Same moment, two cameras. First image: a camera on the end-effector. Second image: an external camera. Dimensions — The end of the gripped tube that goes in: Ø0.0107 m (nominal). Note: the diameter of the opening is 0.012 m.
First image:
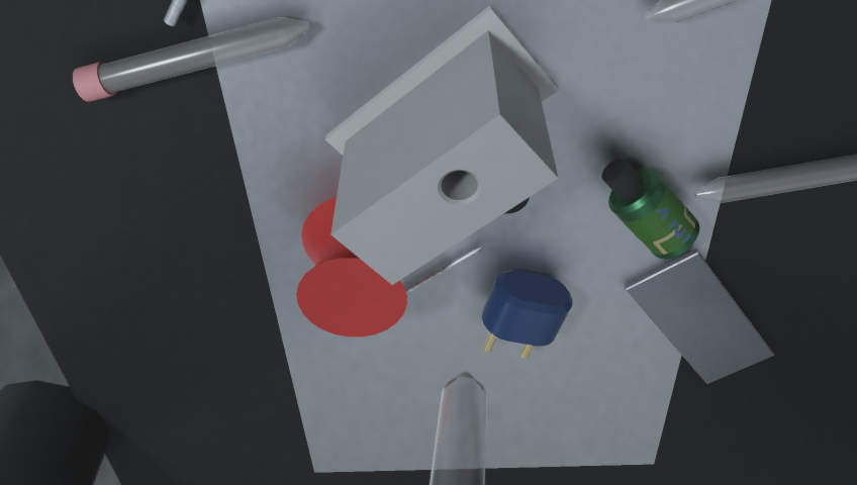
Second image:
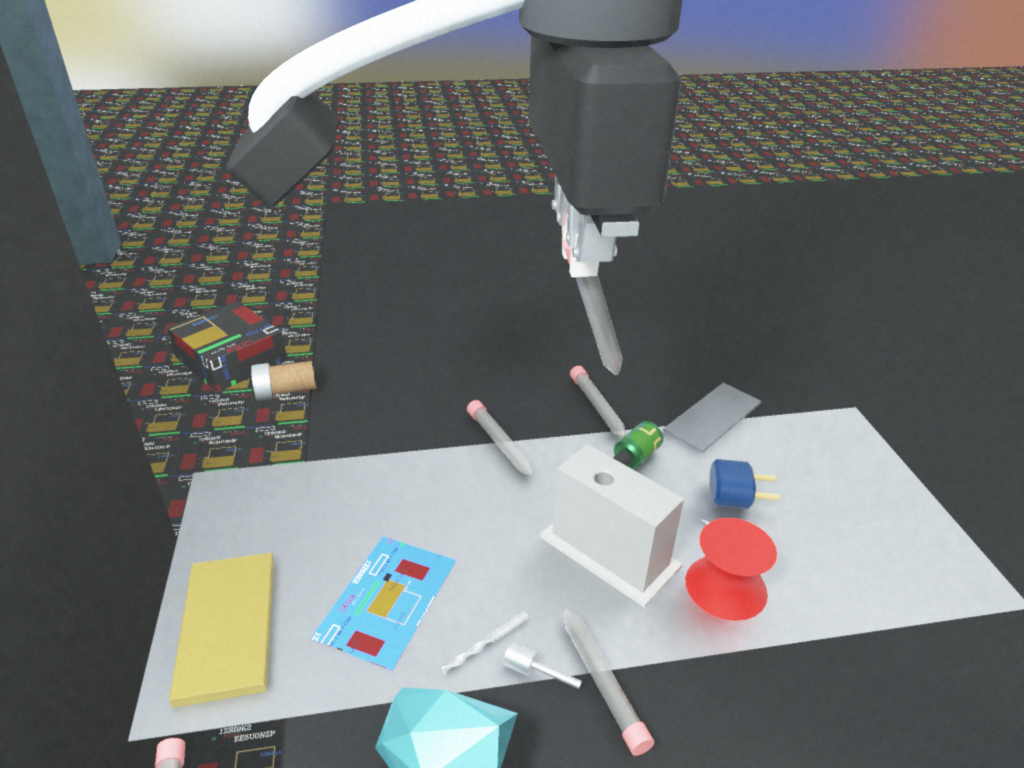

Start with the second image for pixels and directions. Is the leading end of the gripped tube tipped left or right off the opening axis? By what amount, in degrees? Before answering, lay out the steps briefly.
Leading end at [616, 373]
50 mm back along its center line: [595, 304]
If it were straight, that would be at [626, 293]
The difference has a component of 29.1 px left
At about 1.97 px/mm, that's 29.1 / 1.97 = 14.8 mm
Its tail end leans asin(14.8 / 50) = 17° that way, so its leading end points right
So: right, 17°

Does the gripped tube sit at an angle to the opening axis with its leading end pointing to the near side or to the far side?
far side

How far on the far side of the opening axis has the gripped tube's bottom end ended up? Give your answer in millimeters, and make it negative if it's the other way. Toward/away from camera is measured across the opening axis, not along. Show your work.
The second image: leading end at [616, 373], opening at [604, 477]
The first image: leading end at [465, 375], opening at [459, 187]
Let g be the gap along the axis, d the offset away from the second image's camera, and s the offset to the right in the second image
s ≈ -0.3 mm
In the second image it looks 57.7 mm out along the axis: 0.73 g + 0.68 d = 57.7
In the first image it looks -0.9 mm across the axis (right is positive): 0.93 d - 0.37 s = -0.9
Solving: g = 80.1 mm, d = -1.1 mm
So: -1.1
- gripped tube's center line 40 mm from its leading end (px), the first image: [457, 478]
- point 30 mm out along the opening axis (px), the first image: [462, 247]
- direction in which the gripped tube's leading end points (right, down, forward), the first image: [0.09, -0.35, 0.93]
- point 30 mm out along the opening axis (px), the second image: [608, 440]
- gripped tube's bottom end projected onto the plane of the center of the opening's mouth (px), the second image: [603, 478]
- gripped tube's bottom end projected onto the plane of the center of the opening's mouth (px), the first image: [456, 186]
